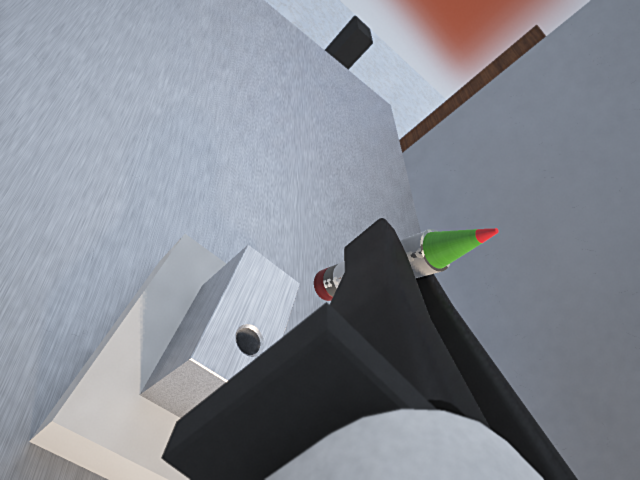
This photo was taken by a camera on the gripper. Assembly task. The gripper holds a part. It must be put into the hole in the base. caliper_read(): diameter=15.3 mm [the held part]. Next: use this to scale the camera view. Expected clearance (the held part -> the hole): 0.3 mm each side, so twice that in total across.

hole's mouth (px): [250, 340]
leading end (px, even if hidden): [326, 285]
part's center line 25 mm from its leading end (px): [357, 275]
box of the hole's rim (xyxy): [237, 326, 261, 354]
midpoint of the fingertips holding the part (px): [389, 262]
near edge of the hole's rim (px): [240, 346]
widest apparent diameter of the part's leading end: 28 px
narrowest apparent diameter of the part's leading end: 22 px
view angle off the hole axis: 40°
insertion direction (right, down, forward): [-0.65, 0.50, 0.58]
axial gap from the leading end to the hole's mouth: 62.6 mm
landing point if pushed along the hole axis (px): [253, 333]
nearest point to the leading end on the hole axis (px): [323, 292]
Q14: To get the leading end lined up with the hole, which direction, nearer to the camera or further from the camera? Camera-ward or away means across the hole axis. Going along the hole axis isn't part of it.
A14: nearer
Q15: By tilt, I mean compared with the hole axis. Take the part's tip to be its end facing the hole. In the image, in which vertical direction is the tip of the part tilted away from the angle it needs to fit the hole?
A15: Up
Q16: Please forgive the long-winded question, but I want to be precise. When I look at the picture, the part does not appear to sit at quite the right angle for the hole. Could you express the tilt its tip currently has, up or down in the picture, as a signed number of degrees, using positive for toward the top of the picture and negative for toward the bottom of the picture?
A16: +9°
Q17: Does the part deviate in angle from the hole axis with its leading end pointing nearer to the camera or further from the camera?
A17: further
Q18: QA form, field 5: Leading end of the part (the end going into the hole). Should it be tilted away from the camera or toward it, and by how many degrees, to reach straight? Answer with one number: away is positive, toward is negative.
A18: -18°
